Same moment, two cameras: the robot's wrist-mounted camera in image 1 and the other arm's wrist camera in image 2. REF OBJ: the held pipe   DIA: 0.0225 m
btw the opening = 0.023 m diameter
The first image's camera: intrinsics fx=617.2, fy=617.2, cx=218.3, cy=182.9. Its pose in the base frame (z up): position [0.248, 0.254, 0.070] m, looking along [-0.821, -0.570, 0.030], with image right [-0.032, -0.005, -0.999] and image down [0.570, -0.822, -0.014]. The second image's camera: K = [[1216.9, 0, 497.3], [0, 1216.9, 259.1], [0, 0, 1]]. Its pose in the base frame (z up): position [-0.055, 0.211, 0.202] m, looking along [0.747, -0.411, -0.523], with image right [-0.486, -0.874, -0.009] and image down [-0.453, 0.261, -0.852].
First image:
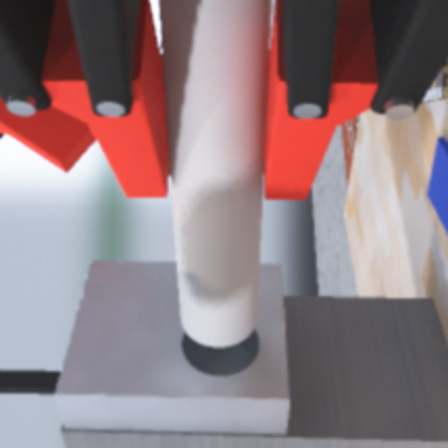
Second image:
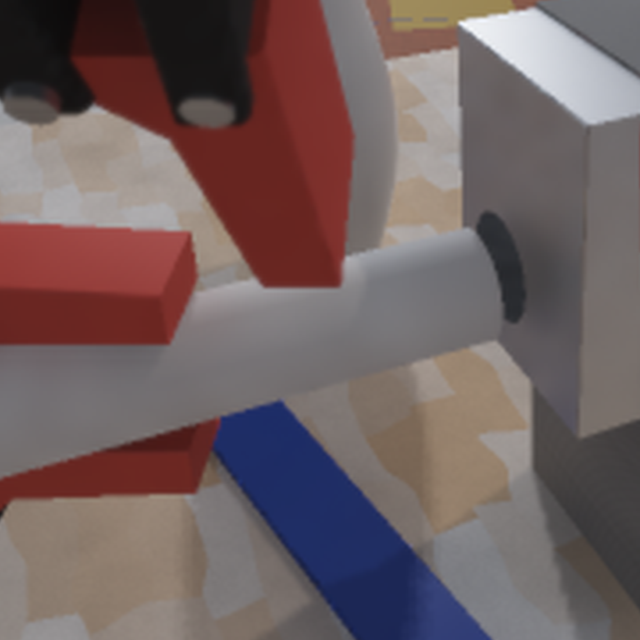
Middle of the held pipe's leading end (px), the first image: (219, 315)
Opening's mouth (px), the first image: (220, 342)
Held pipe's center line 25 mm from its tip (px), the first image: (218, 254)
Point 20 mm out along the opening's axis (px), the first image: (220, 297)
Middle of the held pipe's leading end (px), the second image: (477, 284)
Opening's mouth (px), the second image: (499, 267)
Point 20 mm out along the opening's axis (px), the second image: (406, 291)
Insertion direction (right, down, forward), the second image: [0.90, -0.23, 0.36]
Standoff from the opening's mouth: 6.9 mm
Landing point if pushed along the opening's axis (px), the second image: (509, 276)
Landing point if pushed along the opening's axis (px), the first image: (219, 330)

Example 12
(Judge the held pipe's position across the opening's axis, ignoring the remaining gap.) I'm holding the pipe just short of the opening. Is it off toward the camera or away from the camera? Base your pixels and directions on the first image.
It's off away from the camera.

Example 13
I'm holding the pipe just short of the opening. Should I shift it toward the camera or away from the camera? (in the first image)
I should shift it toward the camera.

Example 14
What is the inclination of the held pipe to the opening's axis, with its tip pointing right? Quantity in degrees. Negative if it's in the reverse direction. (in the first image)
0

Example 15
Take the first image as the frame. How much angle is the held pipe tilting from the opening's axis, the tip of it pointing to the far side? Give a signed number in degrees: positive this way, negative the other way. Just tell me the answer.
0
